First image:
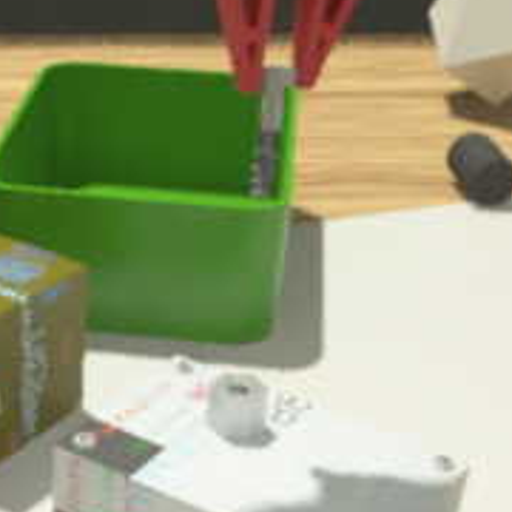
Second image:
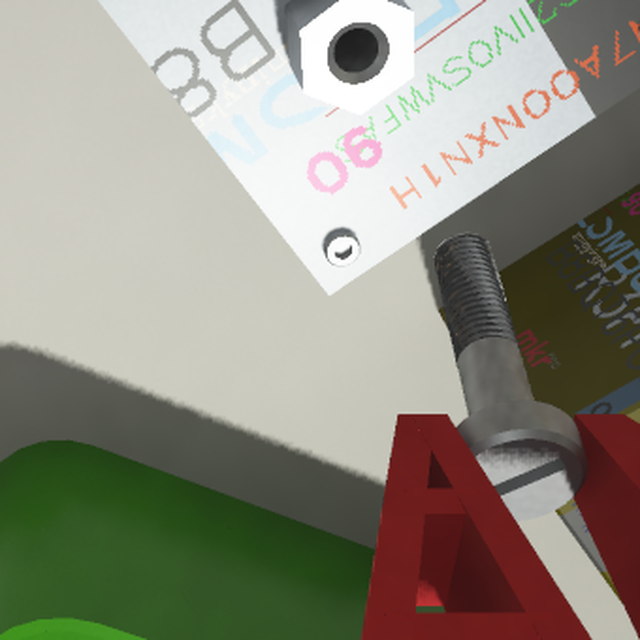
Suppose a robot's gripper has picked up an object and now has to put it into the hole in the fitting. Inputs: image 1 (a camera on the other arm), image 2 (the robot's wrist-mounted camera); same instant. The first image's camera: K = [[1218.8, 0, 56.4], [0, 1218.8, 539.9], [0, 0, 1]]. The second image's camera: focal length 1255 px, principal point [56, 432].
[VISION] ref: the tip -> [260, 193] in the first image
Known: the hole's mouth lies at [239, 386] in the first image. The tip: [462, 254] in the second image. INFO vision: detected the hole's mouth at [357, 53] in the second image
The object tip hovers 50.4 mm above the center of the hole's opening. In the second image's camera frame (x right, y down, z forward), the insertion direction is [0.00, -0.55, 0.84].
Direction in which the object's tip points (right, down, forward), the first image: [-0.05, 0.89, 0.45]
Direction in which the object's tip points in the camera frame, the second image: [0.08, -0.69, 0.72]
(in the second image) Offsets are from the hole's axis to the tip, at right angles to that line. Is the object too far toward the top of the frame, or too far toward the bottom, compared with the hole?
Too far toward the bottom
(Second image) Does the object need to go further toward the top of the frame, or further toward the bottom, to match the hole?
Further toward the top
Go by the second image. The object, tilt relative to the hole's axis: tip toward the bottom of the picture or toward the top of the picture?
Up
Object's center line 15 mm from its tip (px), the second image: [490, 366]
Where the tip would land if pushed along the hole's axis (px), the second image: [349, 76]
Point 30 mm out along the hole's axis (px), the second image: [418, 141]
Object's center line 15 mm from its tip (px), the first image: [269, 126]
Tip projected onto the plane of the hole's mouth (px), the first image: [237, 381]
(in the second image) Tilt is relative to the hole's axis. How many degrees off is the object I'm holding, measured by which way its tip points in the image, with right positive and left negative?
5°
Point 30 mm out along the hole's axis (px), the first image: [252, 279]
